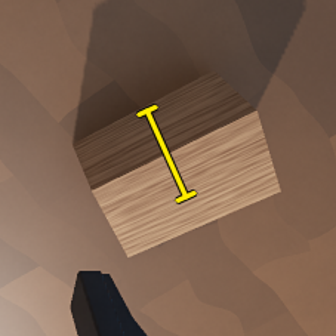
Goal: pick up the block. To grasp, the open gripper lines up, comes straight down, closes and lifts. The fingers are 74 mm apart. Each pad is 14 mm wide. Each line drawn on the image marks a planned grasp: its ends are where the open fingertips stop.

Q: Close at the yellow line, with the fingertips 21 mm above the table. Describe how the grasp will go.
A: It's held firmly, and lifts cleanly.
